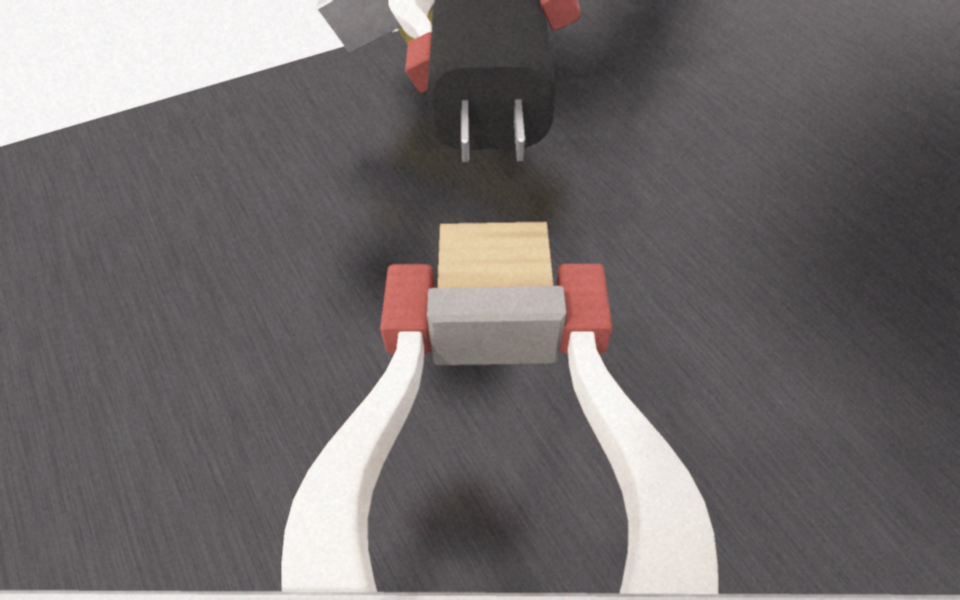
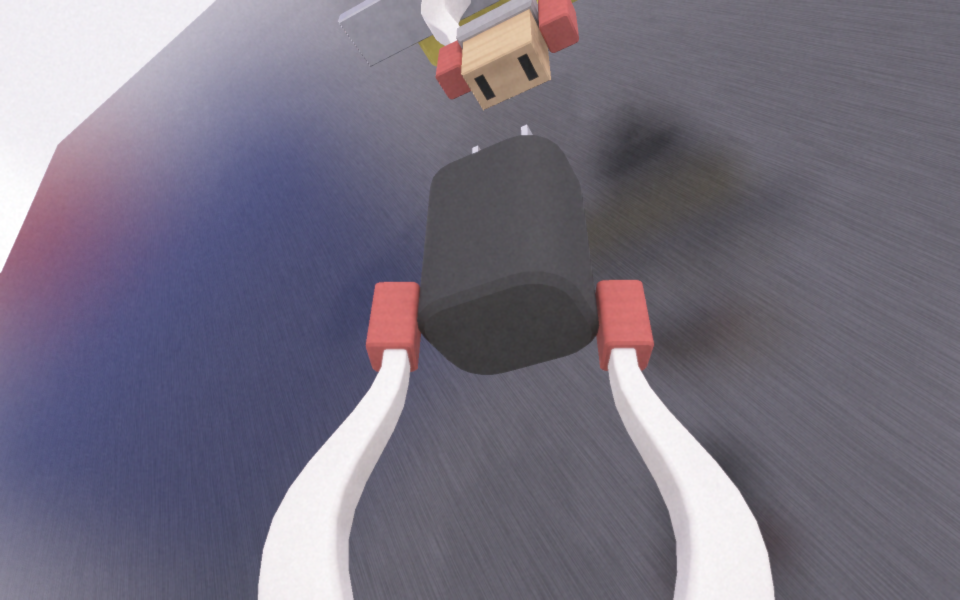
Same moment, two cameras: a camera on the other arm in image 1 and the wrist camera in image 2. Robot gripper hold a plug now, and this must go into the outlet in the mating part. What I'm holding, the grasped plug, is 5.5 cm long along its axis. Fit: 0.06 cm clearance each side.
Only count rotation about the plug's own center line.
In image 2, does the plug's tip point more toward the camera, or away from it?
Away
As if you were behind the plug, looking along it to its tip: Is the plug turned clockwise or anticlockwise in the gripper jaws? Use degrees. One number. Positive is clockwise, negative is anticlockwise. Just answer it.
-26
